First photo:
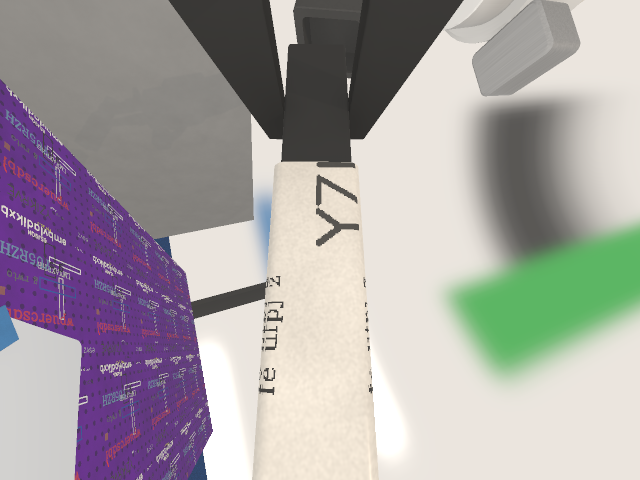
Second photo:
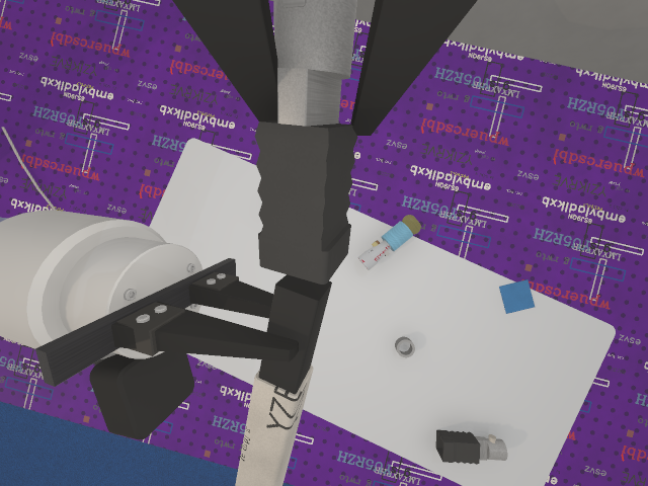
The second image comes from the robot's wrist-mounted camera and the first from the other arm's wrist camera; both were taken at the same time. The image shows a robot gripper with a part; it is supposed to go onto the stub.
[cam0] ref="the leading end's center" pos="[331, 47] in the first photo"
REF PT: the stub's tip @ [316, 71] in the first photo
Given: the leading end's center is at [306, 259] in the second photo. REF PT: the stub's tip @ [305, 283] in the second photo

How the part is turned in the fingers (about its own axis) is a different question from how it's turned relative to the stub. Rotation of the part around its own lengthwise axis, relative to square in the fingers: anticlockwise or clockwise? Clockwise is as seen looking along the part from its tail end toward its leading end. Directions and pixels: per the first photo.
clockwise
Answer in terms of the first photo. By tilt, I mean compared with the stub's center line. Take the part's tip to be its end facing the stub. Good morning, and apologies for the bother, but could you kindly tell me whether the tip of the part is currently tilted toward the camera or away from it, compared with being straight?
Away
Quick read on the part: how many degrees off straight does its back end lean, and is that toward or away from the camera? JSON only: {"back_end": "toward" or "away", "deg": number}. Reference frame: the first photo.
{"back_end": "toward", "deg": 6}
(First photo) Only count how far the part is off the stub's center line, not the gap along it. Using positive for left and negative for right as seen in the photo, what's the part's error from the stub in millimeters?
-5.1 mm
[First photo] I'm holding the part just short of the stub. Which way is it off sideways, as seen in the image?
Right.
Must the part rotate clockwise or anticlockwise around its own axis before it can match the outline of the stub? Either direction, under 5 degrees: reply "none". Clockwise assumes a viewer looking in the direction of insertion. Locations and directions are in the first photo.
none
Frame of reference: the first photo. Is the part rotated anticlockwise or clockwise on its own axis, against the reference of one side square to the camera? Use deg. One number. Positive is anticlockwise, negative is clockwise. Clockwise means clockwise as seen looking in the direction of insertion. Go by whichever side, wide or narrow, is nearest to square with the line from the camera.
-12
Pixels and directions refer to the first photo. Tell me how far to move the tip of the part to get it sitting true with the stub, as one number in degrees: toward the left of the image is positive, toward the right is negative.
-10°
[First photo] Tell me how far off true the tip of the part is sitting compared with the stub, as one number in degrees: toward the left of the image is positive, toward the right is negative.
10°
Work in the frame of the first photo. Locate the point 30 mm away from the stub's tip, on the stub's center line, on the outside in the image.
[316, 16]
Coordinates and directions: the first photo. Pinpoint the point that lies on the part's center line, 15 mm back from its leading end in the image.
[337, 16]
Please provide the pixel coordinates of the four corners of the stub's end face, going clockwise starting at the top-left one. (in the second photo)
[274, 284], [294, 268], [332, 282], [318, 301]
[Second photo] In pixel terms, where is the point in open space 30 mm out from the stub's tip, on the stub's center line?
[321, 209]
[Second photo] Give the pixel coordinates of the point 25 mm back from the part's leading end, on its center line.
[309, 191]
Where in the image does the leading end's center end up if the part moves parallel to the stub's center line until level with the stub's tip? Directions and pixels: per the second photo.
[300, 288]
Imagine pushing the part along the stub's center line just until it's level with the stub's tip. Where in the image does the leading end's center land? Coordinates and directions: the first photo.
[331, 71]
